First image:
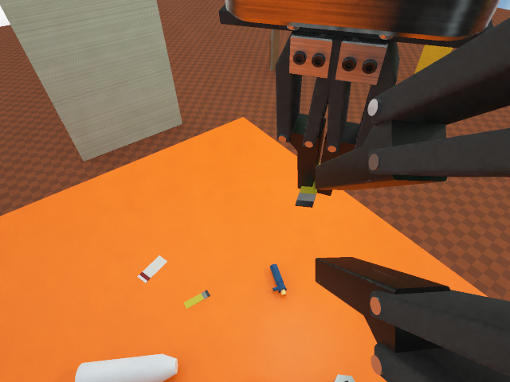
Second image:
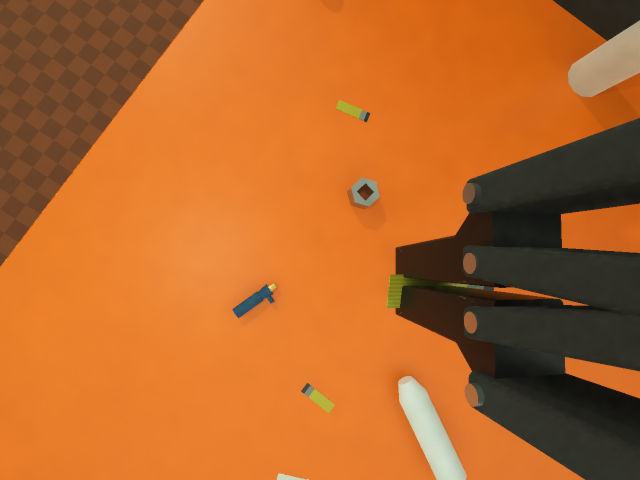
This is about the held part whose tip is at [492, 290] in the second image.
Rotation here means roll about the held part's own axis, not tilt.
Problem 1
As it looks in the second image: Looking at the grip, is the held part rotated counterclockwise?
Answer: No
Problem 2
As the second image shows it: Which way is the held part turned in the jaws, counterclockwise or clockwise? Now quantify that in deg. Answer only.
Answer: 14 degrees clockwise
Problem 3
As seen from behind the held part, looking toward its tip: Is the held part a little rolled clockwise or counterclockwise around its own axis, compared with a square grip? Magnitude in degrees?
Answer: 14 degrees clockwise
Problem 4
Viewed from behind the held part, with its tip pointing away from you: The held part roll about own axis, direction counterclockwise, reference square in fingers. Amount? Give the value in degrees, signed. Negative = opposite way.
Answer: -14
